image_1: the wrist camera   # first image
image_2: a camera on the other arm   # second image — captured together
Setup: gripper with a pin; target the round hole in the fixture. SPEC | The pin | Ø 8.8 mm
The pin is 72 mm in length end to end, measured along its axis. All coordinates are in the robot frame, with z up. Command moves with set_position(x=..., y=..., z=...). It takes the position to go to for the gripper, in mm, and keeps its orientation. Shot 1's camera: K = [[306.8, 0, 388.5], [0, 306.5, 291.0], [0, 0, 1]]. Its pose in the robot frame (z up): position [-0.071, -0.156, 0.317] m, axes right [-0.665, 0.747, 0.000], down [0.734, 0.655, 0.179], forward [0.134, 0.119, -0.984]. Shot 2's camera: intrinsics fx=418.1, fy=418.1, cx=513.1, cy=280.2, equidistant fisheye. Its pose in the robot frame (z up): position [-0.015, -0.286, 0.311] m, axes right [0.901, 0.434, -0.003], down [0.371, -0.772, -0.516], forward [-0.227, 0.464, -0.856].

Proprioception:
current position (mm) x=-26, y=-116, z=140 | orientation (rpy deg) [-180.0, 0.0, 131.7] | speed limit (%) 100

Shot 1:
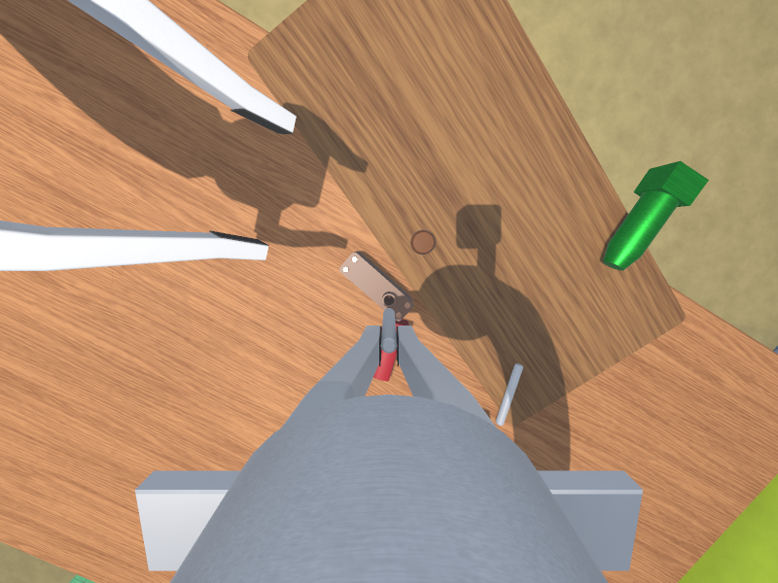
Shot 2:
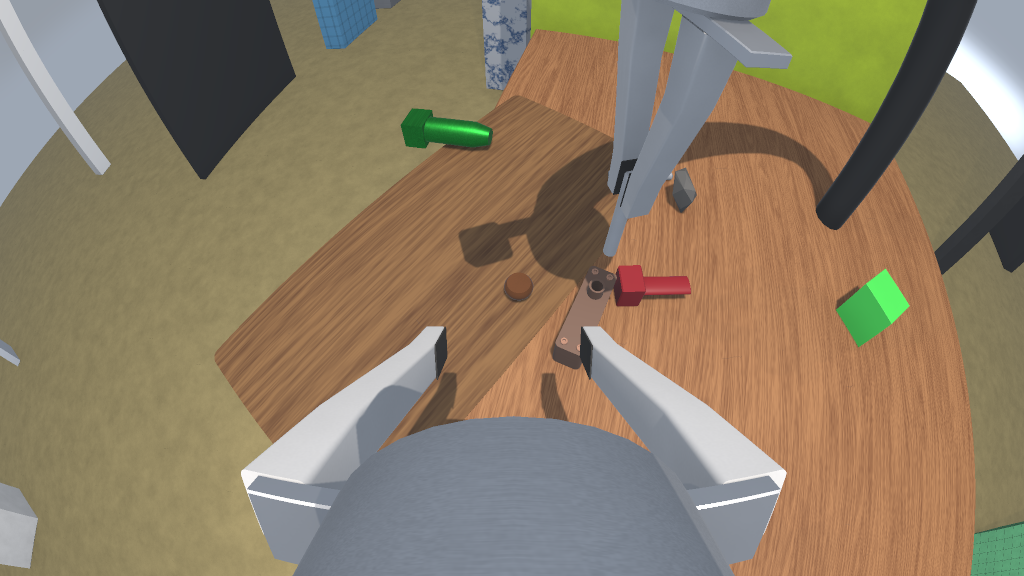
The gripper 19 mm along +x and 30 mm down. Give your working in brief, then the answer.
Now at x=-26, y=-116, z=140
Move by x=19, y=0, z=-30
x: -26 + 19 = -7
y: -116 + 0 = -116
z: 140 - 30 = 110
Answer: set_position(x=-7, y=-116, z=110)

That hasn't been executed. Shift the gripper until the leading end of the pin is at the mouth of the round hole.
set_position(x=-27, y=-117, z=96)
